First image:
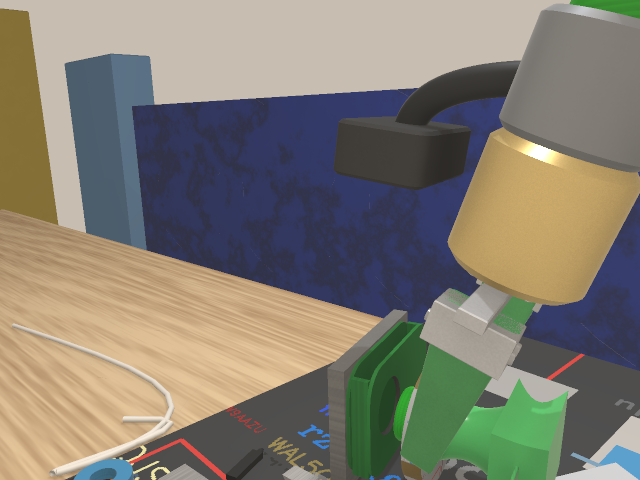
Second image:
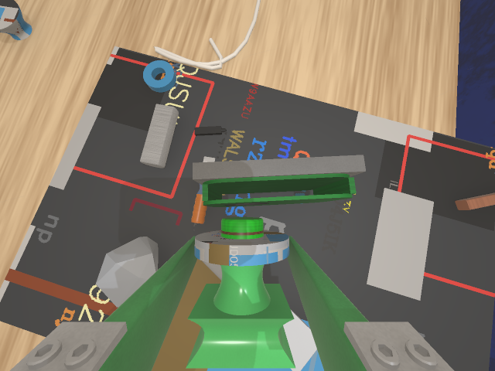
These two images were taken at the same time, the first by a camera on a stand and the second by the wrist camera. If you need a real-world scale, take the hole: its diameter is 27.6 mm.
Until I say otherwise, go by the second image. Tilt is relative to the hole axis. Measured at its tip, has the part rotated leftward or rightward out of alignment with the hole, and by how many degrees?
Rightward, 3°
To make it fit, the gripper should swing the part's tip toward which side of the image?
Left
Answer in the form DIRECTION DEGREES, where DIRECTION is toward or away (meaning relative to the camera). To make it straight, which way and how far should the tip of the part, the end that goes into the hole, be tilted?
away 2
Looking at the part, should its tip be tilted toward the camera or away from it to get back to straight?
away
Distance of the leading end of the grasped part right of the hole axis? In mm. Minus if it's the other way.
-3.1
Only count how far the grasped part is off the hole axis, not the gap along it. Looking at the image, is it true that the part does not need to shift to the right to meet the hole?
No
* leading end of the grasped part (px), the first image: [403, 412]
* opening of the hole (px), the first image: [389, 405]
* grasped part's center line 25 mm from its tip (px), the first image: [453, 427]
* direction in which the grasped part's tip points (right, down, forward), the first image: [-0.85, -0.13, 0.50]
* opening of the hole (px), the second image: [246, 204]
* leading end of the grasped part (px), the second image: [242, 218]
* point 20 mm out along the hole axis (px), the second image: [248, 236]
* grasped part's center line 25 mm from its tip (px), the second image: [242, 259]
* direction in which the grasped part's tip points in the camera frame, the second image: [0.00, -0.99, 0.12]
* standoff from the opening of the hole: 8.8 mm
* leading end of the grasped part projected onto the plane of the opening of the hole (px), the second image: [241, 204]
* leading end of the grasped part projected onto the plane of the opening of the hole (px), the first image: [387, 408]
